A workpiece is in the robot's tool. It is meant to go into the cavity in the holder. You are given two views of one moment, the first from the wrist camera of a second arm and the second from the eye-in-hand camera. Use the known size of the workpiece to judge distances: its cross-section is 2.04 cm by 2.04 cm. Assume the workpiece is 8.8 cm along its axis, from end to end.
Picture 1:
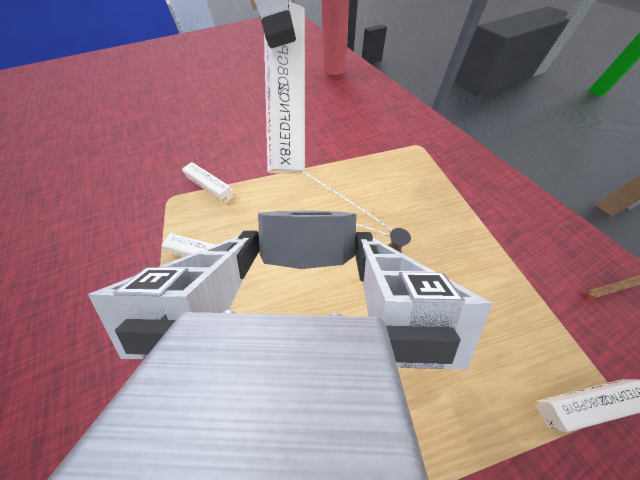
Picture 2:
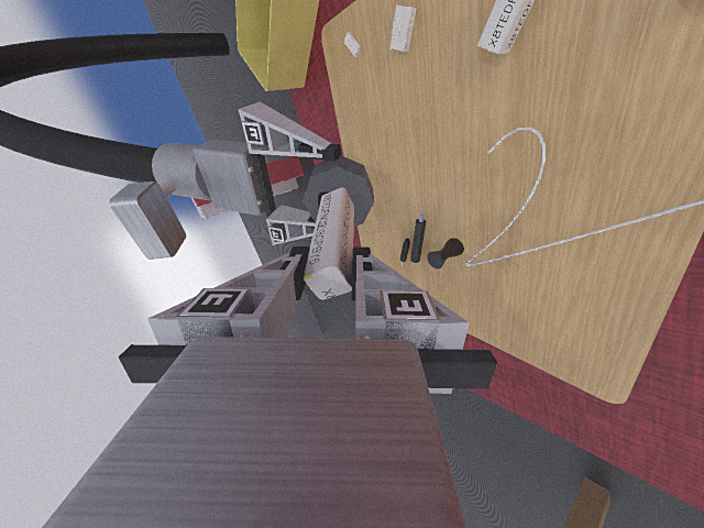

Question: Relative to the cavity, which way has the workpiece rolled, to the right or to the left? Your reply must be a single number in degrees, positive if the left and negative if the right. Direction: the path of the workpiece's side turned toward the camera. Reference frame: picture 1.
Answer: -25
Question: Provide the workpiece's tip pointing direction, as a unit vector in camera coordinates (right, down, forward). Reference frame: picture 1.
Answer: [-0.01, 0.99, 0.16]
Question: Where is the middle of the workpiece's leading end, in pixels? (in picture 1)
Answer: (286,172)
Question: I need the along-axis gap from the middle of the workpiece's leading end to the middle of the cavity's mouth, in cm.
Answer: 2.54
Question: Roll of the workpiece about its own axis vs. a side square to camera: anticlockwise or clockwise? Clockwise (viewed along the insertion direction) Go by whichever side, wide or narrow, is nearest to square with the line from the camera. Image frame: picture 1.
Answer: anticlockwise
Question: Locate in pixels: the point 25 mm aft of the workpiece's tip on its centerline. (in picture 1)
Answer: (285,130)
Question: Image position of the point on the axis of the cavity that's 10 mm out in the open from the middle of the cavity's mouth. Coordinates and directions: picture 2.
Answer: (331,210)
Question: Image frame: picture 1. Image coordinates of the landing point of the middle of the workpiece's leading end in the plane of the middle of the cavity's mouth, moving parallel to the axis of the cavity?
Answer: (286,212)
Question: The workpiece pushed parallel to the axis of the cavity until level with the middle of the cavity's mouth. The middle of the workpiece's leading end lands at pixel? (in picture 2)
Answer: (339,187)
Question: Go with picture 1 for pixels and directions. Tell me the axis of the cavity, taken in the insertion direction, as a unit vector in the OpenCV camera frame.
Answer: [-0.01, 0.99, 0.16]
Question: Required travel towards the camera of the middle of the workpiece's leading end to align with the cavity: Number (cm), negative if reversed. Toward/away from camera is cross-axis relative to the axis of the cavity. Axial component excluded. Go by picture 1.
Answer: 0.90
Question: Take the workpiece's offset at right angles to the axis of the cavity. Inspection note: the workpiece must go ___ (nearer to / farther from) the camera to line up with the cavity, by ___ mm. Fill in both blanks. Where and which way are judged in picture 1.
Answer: Nearer to, 9.0 mm
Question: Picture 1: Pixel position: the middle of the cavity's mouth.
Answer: (311,213)
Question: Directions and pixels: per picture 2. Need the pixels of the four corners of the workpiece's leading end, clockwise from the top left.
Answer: (321,196), (343,186), (354,207), (332,216)
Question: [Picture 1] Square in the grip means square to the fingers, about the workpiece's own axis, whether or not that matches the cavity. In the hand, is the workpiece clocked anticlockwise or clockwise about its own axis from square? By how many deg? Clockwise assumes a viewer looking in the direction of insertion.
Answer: 25° anticlockwise
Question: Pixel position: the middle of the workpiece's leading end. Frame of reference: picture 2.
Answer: (338,202)
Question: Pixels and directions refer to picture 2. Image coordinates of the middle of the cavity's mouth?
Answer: (332,205)
